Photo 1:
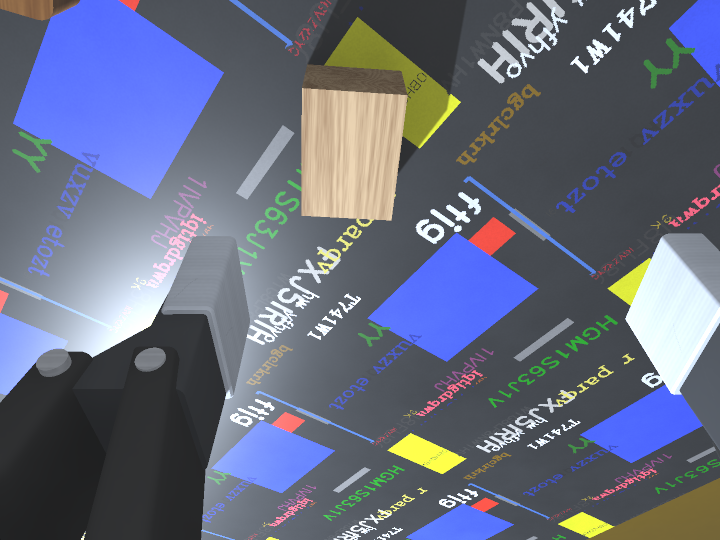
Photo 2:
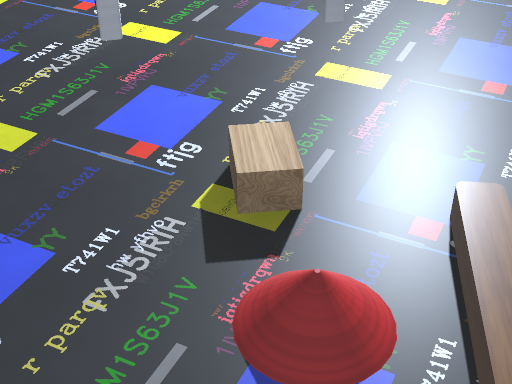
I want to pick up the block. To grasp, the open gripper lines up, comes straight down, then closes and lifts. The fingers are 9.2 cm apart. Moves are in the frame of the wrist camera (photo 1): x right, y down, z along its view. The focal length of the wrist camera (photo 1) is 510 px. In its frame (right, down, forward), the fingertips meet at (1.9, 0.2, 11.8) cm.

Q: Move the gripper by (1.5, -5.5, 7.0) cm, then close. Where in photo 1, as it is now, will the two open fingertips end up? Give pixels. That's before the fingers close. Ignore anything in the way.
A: (326, 127) and (576, 126)

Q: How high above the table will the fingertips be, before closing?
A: 1.2 cm

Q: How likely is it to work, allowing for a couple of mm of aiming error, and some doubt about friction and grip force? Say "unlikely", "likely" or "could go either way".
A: unlikely
